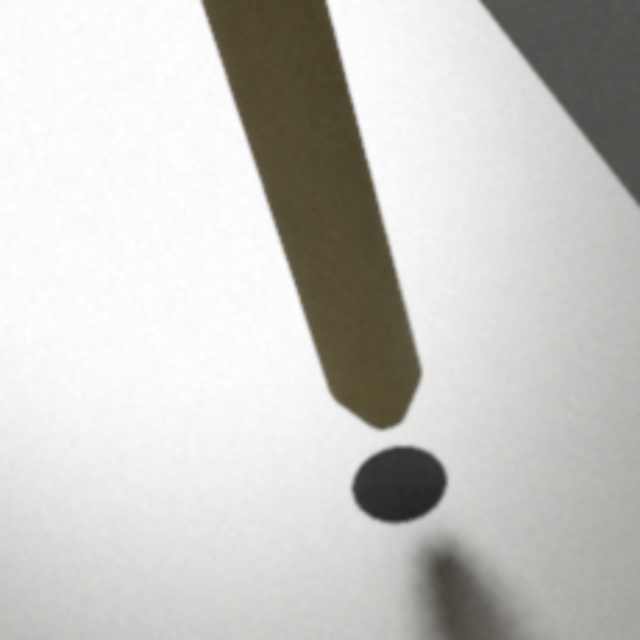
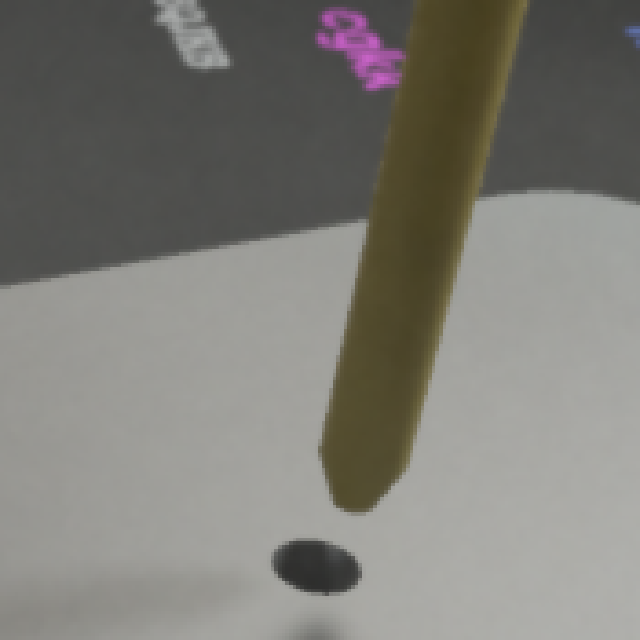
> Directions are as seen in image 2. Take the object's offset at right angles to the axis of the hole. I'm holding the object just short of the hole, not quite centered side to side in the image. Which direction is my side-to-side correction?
Leftward.
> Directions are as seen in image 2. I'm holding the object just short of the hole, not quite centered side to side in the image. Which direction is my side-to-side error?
Rightward.
